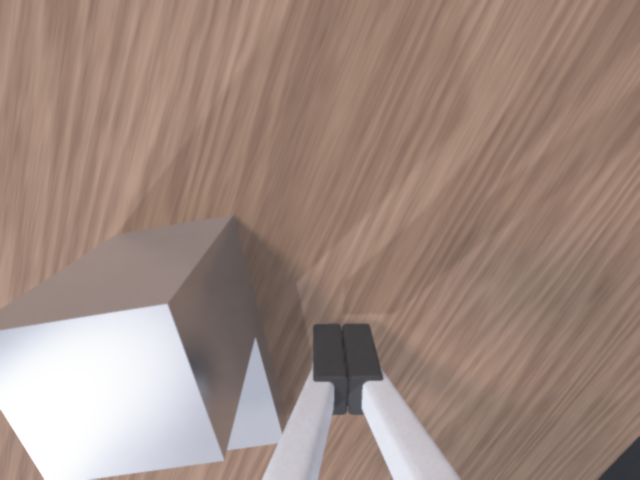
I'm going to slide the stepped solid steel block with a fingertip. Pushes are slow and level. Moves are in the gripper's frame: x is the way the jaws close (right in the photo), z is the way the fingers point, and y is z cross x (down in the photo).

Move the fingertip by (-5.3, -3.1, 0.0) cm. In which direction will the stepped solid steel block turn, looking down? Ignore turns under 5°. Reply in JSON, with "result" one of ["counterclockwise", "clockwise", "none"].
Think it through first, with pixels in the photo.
The push goes from (341, 339) to (158, 251).
In the photo, it goes mostly left.
The center of mass is at (175, 340). Projected to the push's height, it's at (190, 314).
The push's line passes above the center of mass.
Pushing left, above the center of mass, turns it counterclockwise.
Answer: {"result": "counterclockwise"}

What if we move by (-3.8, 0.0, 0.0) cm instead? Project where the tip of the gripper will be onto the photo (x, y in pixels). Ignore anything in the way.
(222, 341)
